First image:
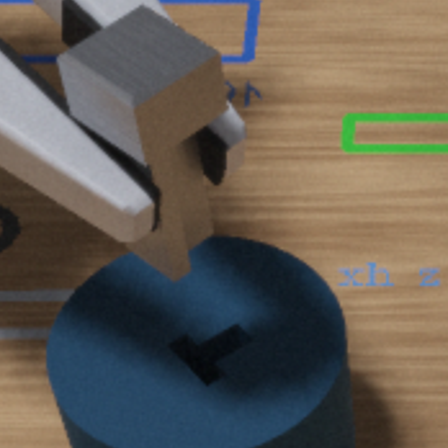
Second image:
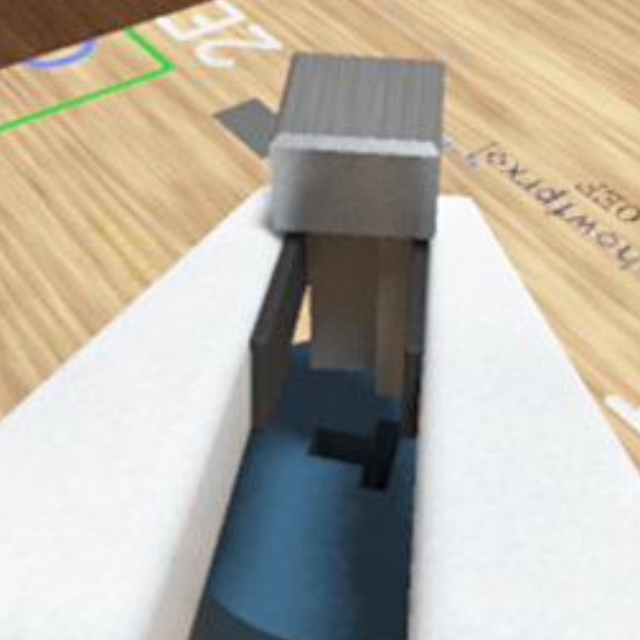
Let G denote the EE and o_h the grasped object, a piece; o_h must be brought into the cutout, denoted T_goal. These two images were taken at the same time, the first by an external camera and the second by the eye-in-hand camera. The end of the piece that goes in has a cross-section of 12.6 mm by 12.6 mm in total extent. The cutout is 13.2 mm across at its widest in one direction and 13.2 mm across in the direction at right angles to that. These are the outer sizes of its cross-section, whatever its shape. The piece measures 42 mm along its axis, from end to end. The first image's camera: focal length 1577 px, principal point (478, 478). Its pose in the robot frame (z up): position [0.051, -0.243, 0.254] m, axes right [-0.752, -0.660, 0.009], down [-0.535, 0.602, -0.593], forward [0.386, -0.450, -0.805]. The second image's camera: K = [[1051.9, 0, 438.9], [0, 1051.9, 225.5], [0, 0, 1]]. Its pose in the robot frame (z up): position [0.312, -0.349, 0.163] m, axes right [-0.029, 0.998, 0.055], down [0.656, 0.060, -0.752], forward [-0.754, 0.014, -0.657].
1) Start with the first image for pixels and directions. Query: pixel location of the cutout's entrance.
(216, 348)

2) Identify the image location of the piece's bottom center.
(177, 245)

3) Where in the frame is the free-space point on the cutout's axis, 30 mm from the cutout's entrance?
(194, 232)

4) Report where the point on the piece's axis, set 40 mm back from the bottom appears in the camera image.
(139, 59)

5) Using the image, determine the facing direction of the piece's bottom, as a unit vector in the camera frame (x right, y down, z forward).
[-0.01, 0.59, 0.81]

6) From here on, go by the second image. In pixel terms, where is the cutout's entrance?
(353, 448)

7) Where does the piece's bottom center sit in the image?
(360, 356)

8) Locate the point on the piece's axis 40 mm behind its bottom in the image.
(362, 109)

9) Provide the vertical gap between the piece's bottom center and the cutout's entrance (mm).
25.3 mm

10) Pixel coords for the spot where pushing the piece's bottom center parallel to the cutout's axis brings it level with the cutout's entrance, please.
(359, 470)

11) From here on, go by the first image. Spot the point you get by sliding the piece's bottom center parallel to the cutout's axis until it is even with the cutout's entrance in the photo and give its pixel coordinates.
(197, 341)

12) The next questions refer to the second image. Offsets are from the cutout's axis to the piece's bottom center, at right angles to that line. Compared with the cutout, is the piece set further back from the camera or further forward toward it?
Further forward

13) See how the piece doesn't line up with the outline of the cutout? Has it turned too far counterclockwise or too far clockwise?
counterclockwise

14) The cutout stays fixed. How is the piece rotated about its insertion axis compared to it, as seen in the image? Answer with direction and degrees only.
counterclockwise 9 degrees

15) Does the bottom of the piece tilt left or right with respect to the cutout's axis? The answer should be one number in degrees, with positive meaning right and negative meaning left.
0
